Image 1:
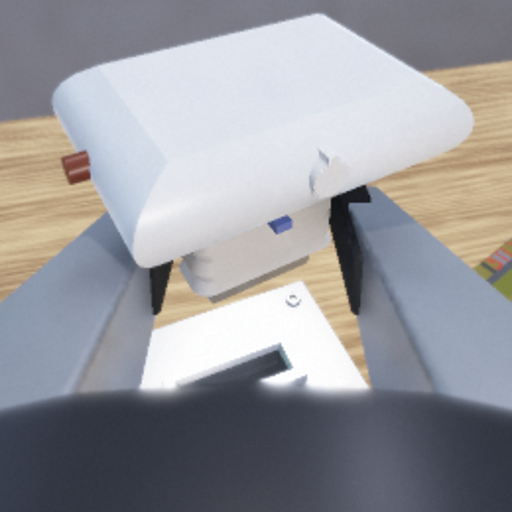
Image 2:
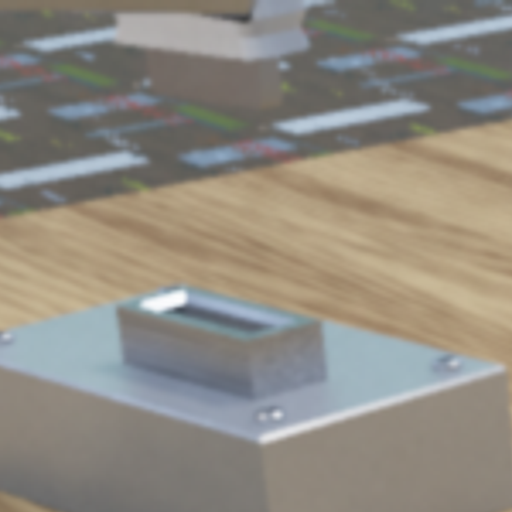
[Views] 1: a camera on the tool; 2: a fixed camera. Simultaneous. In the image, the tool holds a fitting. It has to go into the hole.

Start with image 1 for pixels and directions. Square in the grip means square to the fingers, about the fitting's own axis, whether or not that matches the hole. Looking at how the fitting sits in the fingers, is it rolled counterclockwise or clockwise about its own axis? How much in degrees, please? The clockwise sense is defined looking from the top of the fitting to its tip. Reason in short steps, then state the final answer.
Across its tip, its midline runs from [209, 298] to [301, 258]
Square in the fingers, that would run from [204, 277] to [310, 277]
So it's rolled about 30° counterclockwise
So: counterclockwise, 30 degrees
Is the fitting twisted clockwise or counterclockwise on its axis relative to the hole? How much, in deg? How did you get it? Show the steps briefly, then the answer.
Across its tip, its midline runs from [209, 298] to [301, 258]
Matched to the hole, that would run from [207, 293] to [304, 262]
So it's rolled about 6° counterclockwise
So: counterclockwise, 6 degrees
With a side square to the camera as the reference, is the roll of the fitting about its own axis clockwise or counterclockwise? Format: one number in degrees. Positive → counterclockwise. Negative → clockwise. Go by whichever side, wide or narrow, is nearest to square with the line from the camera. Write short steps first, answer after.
Across its tip, its midline runs from [209, 298] to [301, 258]
Square to the camera, that would run from [204, 277] to [310, 277]
So it's rolled about 30° counterclockwise
So: 30
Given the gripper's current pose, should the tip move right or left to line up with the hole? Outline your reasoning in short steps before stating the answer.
Tip at [257, 277], hole at [234, 374]
Gap along the axis ≈ 28.5 mm
Pushed straight in, it lands at [255, 364]
Its miss has a component of 21.1 px right
Scale that way ≈ 4.59 px/mm
Offset = 21.1 / 4.59 = 4.6 mm
So: left
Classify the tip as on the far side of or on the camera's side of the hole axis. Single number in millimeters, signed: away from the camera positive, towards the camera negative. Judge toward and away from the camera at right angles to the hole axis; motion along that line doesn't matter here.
2.3
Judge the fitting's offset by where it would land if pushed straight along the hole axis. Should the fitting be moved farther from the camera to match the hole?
No
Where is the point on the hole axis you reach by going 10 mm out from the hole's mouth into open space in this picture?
[234, 346]
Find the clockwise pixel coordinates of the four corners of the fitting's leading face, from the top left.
[205, 292], [297, 253], [306, 263], [213, 304]
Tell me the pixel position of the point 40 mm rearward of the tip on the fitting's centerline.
[257, 97]
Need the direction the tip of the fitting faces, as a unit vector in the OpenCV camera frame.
[0.00, 0.82, 0.57]
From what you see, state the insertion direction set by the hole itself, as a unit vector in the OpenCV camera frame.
[-0.01, 0.81, 0.58]
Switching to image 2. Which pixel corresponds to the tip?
[216, 99]
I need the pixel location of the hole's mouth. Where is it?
[217, 312]
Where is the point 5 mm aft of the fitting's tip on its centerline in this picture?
[212, 60]
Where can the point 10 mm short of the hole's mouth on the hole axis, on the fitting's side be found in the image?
[207, 237]
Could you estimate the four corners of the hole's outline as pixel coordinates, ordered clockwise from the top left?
[149, 303], [182, 294], [286, 321], [252, 330]
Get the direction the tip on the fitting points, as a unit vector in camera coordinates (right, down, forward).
[0.04, 0.92, 0.38]
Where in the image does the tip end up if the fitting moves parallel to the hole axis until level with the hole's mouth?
[242, 317]
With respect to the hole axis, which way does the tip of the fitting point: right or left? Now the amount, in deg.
left, 1 degree
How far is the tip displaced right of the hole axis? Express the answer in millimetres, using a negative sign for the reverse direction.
3.2
